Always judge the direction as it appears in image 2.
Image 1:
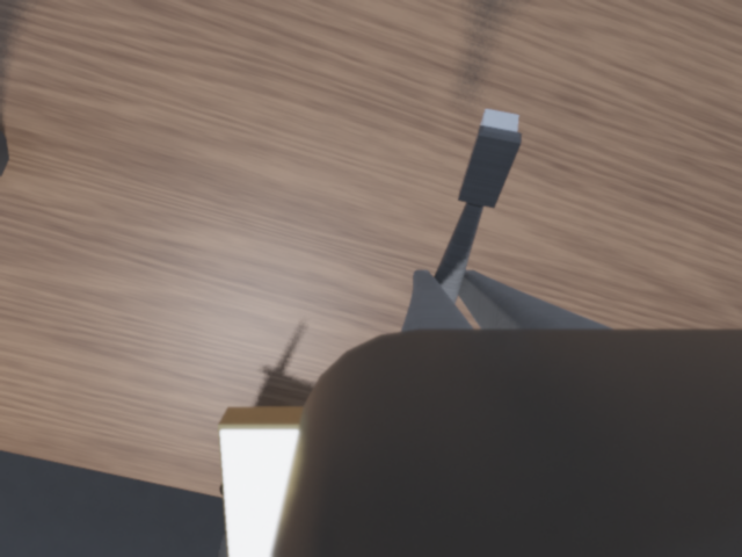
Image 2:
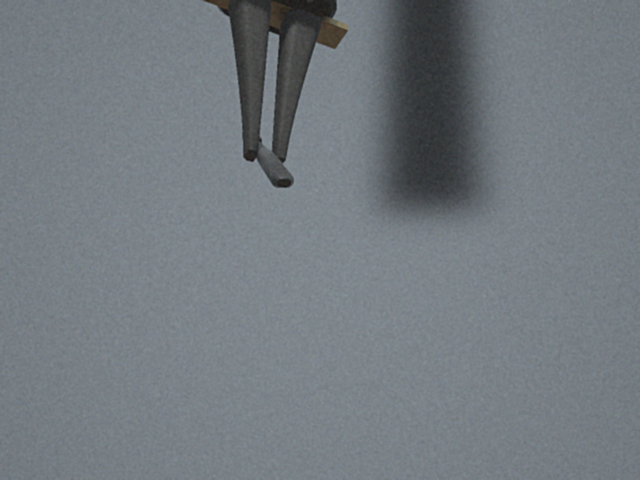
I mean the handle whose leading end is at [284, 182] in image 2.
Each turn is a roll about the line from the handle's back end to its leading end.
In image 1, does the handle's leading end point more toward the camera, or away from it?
Away
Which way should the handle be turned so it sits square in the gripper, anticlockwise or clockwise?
Clockwise
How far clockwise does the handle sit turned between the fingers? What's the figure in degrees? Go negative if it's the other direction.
-13.7
